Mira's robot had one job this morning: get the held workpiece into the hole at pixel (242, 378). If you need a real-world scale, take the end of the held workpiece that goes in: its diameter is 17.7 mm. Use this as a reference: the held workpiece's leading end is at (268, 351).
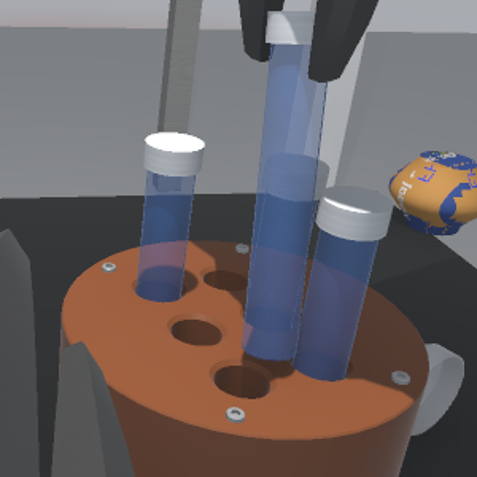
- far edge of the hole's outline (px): (245, 362)
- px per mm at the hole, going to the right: 3.1
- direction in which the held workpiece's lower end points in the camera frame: [-0.03, 0.96, 0.26]
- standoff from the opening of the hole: 5 mm
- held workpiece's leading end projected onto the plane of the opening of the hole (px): (266, 363)
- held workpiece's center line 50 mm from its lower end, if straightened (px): (294, 216)
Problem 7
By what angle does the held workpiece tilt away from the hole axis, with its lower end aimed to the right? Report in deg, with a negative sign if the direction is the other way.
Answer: 4
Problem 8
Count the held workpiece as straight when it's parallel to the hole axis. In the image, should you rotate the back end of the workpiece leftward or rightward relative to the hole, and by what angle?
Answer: Rightward, 4°
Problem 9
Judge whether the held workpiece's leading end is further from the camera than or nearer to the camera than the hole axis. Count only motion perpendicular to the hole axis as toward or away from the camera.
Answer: further
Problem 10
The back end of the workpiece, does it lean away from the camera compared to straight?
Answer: Yes
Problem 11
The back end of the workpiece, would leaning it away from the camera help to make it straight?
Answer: No
